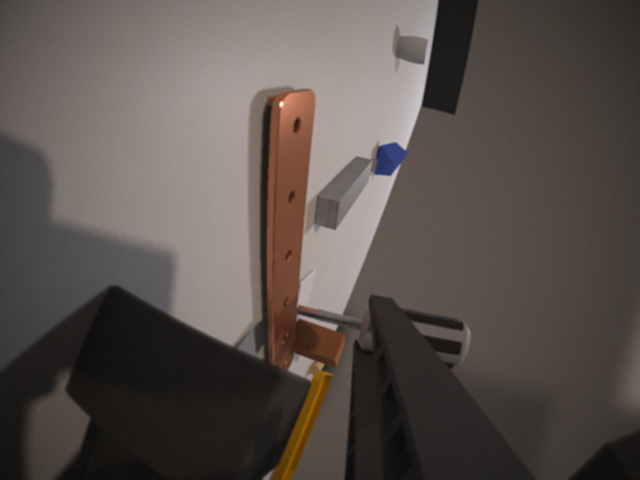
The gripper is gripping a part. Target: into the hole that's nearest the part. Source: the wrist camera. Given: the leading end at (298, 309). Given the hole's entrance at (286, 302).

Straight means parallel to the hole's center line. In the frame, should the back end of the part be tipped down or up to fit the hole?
down
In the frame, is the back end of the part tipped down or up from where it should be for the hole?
up
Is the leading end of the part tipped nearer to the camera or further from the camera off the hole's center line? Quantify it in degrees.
1 deg nearer
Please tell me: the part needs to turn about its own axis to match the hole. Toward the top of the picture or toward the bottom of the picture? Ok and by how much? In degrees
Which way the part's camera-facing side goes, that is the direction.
Hard to tell from this view: probably between 3 deg down and 45 deg down. I'd look again from closer, or from another side.
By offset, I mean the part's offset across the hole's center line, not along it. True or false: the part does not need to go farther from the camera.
False
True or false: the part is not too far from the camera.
True
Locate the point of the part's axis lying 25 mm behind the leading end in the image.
(347, 321)
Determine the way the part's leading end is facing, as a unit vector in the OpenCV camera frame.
[-0.96, -0.20, 0.19]
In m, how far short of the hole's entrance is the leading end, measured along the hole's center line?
0.0082 m
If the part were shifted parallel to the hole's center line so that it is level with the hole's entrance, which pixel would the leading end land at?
(283, 304)
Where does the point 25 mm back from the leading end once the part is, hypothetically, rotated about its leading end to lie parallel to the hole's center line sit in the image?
(345, 325)
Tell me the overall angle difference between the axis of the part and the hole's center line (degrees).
5
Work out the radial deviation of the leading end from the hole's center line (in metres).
0.0040
